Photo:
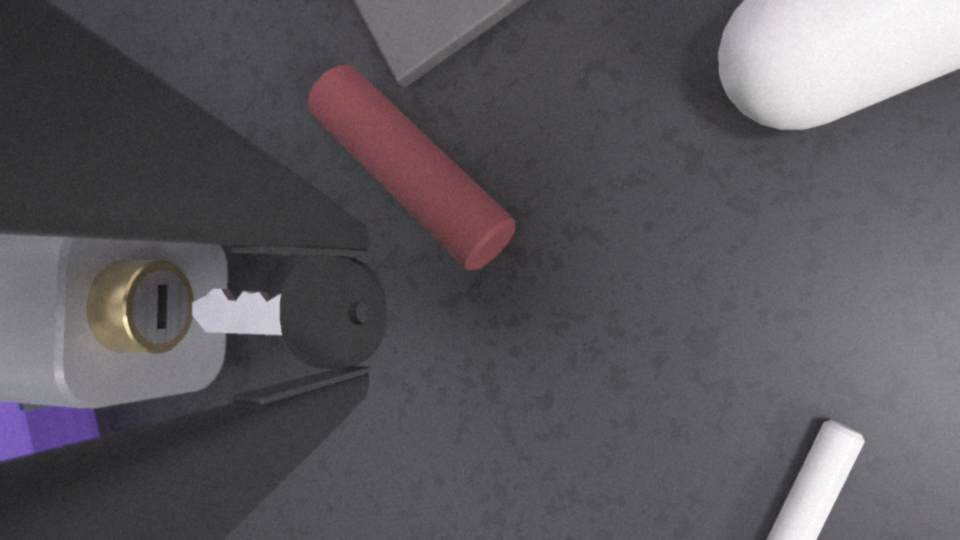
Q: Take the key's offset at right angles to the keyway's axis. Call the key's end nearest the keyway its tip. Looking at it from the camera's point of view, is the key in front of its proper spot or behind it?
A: front
